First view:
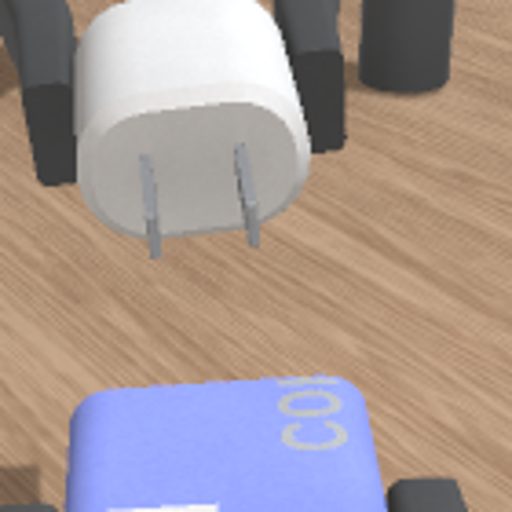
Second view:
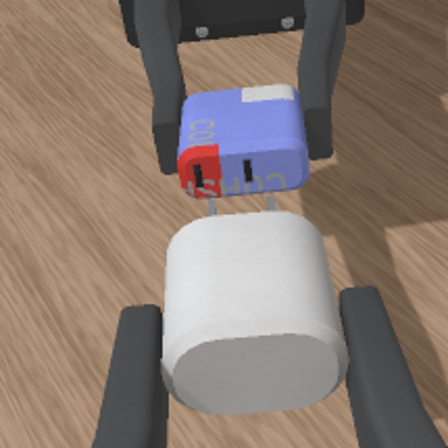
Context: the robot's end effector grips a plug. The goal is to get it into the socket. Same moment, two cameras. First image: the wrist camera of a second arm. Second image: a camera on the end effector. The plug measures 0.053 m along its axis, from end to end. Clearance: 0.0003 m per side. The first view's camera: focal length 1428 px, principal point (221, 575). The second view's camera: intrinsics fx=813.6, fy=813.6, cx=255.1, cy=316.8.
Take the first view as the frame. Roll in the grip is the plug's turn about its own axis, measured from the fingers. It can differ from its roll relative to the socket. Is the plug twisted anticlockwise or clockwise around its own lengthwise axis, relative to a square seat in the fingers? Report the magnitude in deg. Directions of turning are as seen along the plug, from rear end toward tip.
0°
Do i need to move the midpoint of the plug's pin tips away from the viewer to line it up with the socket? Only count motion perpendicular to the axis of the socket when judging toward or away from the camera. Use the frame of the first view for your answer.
yes
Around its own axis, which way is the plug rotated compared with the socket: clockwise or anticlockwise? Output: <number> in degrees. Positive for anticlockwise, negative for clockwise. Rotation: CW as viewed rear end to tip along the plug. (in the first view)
-2
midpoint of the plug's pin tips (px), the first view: (203, 232)
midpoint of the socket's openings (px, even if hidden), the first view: (263, 422)
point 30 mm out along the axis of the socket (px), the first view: (249, 288)
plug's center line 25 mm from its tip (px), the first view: (190, 143)
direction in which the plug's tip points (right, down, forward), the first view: [0.08, 0.67, -0.74]
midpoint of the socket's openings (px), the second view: (223, 173)
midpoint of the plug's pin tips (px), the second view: (242, 209)
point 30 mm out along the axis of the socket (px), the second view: (222, 242)
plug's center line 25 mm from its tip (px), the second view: (247, 277)
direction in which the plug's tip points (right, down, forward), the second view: [-0.06, -0.64, 0.77]
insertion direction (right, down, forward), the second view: [-0.02, -0.65, 0.76]
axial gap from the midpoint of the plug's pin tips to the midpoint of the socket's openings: 30.2 mm
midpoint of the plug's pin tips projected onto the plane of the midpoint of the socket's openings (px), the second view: (240, 141)
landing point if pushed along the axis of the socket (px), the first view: (211, 363)
